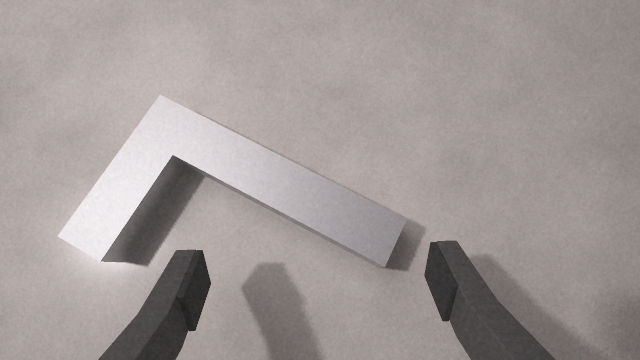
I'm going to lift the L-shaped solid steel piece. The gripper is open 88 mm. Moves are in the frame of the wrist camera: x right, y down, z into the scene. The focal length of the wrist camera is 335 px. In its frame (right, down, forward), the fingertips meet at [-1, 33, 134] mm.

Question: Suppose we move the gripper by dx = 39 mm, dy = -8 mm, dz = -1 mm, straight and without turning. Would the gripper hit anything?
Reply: No.

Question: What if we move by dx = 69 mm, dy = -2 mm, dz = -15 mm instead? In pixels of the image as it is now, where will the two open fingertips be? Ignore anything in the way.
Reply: [388, 271] and [633, 262]

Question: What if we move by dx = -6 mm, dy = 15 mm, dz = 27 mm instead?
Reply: [213, 282] and [397, 276]
